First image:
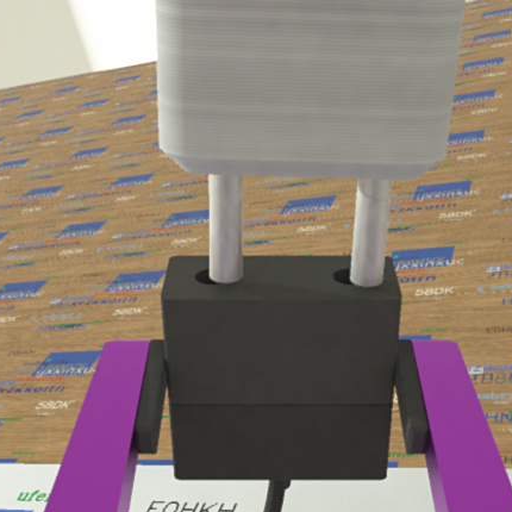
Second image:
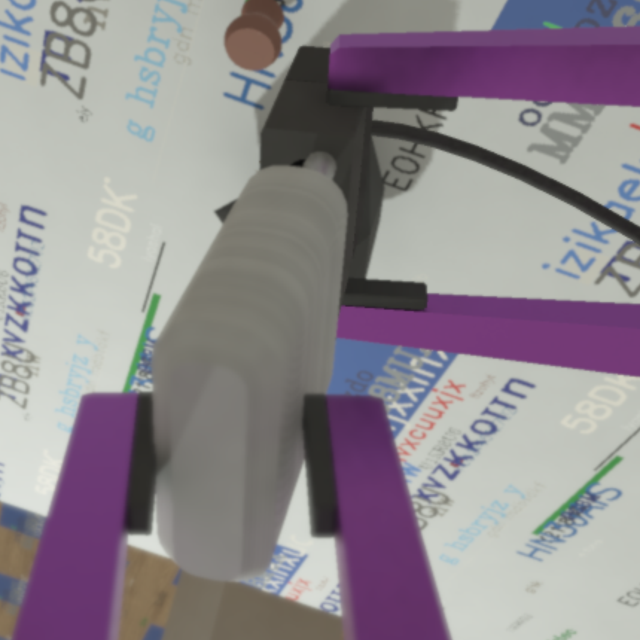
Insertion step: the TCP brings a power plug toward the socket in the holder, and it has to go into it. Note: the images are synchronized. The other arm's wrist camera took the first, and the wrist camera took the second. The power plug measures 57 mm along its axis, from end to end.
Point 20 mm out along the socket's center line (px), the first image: [281, 135]
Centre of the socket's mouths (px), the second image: [300, 232]
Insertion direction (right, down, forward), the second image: [0.23, -0.60, 0.76]
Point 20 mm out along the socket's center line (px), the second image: [275, 308]
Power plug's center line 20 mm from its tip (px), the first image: [302, 135]

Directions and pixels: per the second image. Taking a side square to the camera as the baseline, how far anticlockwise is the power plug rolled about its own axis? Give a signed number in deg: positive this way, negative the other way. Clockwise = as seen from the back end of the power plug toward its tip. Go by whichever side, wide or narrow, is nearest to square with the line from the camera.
+17
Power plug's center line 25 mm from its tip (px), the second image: [277, 315]
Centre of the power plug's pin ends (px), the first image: [296, 281]
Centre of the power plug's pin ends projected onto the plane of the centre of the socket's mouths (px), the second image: [317, 222]

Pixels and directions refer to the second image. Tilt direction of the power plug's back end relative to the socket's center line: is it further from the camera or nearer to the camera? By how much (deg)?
1 degree nearer
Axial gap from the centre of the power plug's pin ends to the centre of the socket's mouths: 0.5 mm
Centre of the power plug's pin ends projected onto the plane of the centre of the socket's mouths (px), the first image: [296, 284]
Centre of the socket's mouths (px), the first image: [281, 276]

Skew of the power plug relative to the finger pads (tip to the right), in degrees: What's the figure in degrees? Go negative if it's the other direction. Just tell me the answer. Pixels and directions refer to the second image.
+15
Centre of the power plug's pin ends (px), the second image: [317, 224]

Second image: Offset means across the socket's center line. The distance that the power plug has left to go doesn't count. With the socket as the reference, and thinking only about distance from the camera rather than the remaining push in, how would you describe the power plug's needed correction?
Further from the camera

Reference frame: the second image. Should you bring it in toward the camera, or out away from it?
Out away from it
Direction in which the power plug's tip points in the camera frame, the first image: [-0.03, 0.88, 0.47]

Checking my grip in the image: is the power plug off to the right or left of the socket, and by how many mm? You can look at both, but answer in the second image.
Right, 1.9 mm

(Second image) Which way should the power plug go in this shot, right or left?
It should go left.

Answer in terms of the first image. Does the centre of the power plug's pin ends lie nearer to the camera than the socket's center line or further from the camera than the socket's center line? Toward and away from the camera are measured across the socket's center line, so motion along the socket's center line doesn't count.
Nearer

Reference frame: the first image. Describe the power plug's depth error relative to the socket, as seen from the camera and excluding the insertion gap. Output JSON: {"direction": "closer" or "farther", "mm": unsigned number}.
{"direction": "closer", "mm": 2.3}
